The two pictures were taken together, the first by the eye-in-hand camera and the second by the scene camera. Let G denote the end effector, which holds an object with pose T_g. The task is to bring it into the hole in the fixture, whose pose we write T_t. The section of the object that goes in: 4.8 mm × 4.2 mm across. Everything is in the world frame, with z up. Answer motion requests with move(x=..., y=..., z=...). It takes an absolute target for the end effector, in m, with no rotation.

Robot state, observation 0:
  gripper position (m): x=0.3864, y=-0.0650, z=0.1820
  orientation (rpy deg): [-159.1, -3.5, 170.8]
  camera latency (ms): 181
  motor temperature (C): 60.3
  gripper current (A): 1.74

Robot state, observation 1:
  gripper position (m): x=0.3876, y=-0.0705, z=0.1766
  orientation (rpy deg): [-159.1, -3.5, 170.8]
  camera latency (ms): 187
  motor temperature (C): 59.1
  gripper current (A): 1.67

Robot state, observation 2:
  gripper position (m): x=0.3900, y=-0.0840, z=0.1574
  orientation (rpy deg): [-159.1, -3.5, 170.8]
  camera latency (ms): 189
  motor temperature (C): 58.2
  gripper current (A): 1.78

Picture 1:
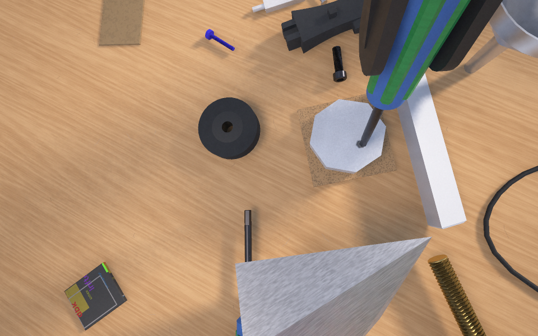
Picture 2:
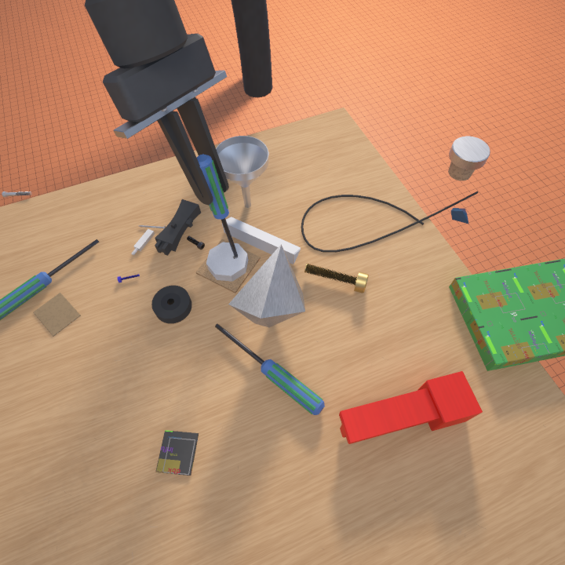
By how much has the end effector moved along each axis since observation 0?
x=0.0036, y=-0.0190, z=-0.0246

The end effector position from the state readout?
x=0.3900, y=-0.0840, z=0.1574

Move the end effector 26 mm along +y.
move(x=0.3900, y=-0.0580, z=0.1574)
